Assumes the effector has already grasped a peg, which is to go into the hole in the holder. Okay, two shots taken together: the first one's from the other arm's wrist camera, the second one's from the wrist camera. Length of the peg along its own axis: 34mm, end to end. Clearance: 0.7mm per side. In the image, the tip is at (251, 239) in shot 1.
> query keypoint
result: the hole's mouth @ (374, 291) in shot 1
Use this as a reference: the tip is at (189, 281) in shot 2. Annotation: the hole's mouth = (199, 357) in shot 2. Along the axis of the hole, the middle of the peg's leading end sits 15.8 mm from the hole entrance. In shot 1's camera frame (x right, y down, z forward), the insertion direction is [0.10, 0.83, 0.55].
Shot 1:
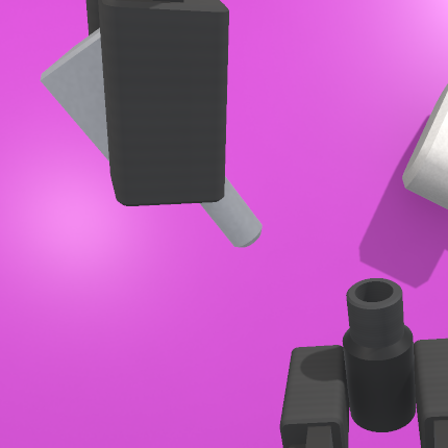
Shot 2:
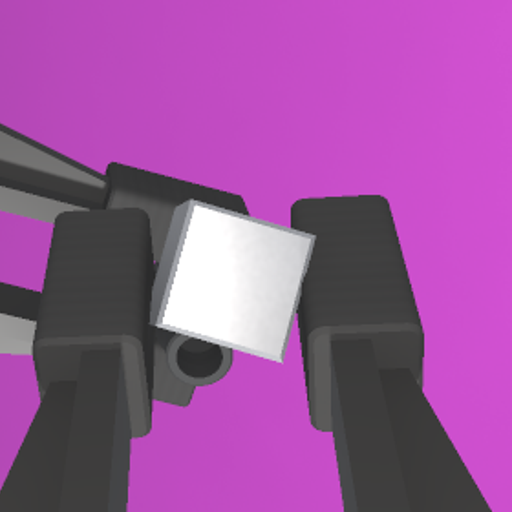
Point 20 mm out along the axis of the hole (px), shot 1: (365, 182)
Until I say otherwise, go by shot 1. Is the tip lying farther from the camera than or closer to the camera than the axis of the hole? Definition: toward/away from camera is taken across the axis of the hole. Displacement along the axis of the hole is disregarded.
Closer
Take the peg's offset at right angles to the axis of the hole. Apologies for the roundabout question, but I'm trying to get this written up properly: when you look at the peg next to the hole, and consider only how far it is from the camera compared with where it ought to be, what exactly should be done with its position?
Move it farther from the camera
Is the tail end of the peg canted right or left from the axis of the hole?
Left
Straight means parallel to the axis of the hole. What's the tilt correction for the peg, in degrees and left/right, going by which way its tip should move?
26° left
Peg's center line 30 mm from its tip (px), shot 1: (115, 65)
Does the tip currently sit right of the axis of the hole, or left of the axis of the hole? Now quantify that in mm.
Left, 18.4 mm
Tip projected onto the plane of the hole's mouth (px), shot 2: (183, 232)
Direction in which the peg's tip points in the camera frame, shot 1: [0.52, 0.70, 0.49]
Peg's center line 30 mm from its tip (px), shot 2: (229, 280)
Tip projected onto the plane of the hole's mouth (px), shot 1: (266, 325)
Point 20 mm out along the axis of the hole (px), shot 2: (207, 435)
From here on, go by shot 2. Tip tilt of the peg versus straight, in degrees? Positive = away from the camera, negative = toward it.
+25°
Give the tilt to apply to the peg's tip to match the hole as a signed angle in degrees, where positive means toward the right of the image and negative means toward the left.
+8°
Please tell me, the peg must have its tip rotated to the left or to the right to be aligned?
To the right.
